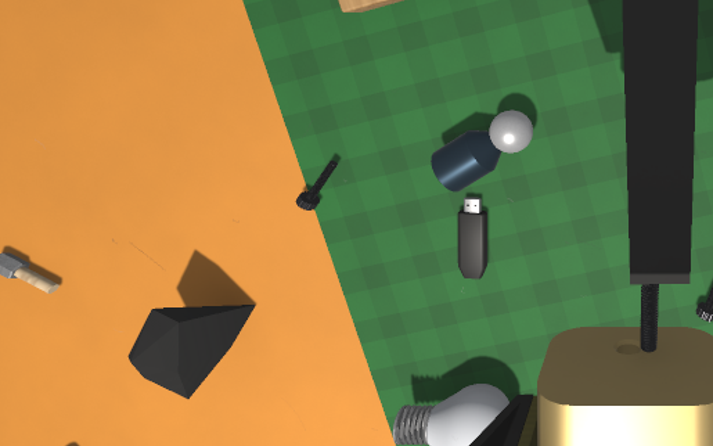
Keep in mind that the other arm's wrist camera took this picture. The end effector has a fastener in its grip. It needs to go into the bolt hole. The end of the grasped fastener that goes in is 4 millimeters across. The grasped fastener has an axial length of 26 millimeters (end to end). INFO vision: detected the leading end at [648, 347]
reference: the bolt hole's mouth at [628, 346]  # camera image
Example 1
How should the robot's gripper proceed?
Swing the fastener's back end 11 deg further from the camera, pivoting on its leading end. Move the fastener 4.6 mm to the left and 1.1 mm further from the camera. Then guide it straight in.
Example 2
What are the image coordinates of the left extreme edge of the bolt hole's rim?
[616, 346]
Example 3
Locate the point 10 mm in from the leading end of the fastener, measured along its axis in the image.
[649, 307]
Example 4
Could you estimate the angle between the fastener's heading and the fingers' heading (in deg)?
18
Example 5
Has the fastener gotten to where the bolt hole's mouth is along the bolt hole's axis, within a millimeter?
yes
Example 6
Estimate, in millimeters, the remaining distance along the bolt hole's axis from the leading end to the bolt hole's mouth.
0.5 mm
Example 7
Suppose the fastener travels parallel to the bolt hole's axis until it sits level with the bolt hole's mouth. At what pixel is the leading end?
[648, 349]
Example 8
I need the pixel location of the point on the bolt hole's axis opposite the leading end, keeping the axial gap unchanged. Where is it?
[628, 344]
